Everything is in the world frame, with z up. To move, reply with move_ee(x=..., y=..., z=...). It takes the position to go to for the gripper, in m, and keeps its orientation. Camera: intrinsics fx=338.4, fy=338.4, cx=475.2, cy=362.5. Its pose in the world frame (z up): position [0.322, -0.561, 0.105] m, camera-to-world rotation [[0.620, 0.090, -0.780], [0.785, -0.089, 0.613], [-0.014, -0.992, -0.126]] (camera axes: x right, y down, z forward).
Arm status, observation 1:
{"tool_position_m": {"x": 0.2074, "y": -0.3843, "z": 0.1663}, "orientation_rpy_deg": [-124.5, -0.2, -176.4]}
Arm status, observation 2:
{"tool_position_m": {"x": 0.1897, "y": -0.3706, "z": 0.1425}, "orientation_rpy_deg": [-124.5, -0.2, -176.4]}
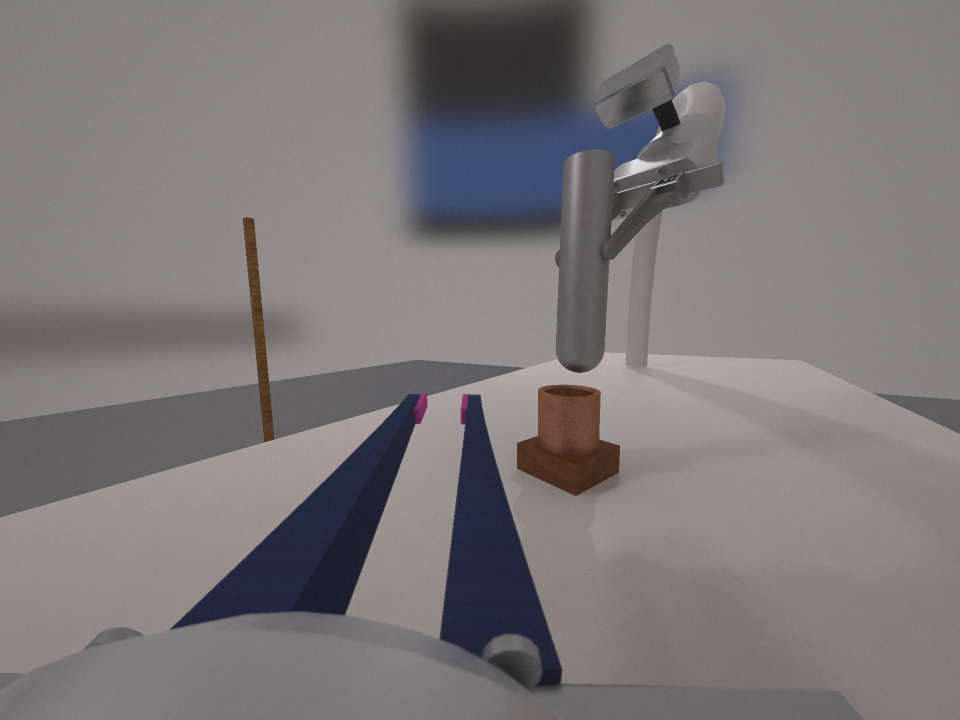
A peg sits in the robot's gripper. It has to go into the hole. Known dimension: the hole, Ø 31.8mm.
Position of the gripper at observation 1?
{"x": 0.2074, "y": -0.3843, "z": 0.1663}
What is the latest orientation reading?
[-124.5, -0.2, -176.4]
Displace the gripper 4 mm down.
move_ee(x=0.1897, y=-0.3706, z=0.1385)
